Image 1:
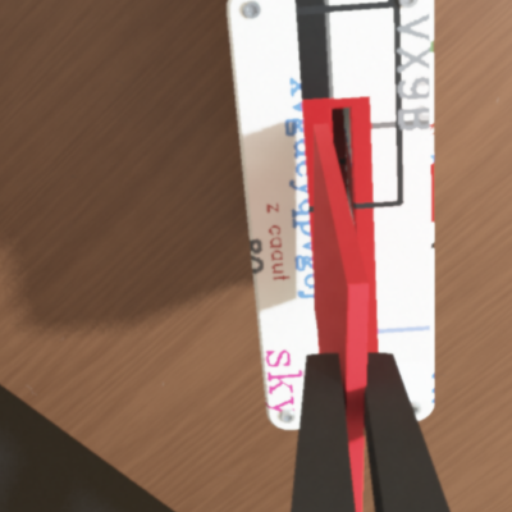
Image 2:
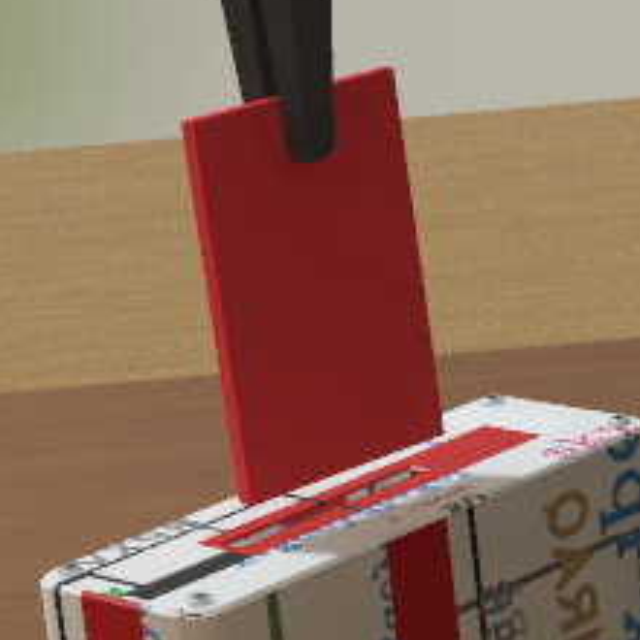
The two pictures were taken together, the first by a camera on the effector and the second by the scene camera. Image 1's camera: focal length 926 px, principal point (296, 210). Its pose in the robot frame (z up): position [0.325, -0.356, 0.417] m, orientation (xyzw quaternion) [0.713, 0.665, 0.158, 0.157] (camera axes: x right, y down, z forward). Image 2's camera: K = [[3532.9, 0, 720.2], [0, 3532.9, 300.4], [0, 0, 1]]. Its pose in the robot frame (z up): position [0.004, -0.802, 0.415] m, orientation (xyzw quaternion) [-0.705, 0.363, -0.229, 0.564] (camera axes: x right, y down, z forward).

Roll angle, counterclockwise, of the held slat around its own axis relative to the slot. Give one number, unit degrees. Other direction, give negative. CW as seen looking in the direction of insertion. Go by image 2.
-3
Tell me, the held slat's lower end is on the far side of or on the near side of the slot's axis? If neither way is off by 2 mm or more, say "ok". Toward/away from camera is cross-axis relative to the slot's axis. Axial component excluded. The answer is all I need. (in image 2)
near side
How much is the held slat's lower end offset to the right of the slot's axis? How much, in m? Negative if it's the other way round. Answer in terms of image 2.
0.0039
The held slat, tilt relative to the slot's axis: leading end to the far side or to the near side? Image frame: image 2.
near side
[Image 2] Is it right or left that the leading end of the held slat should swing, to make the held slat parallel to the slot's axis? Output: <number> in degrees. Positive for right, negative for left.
-2
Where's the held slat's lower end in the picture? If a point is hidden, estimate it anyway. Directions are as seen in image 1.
(320, 219)
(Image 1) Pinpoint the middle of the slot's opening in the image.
(344, 203)
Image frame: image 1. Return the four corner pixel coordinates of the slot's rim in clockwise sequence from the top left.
(331, 109), (349, 108), (357, 289), (340, 290)
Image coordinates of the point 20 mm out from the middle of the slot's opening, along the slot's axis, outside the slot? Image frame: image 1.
(350, 243)
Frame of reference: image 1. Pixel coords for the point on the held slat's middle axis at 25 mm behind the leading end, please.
(330, 273)
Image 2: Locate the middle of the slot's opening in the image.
(327, 505)
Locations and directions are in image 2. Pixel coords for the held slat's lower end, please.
(344, 468)
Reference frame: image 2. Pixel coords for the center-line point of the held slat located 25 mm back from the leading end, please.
(325, 334)
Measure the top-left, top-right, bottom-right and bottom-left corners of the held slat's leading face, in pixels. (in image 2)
(240, 504), (433, 433), (444, 434), (251, 506)
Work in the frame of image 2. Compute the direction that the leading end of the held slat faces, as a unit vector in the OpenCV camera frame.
[0.12, 0.97, 0.23]
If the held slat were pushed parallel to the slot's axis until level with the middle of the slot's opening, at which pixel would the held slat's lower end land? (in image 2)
(349, 510)
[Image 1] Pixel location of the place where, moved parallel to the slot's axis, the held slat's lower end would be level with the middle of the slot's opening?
(319, 204)
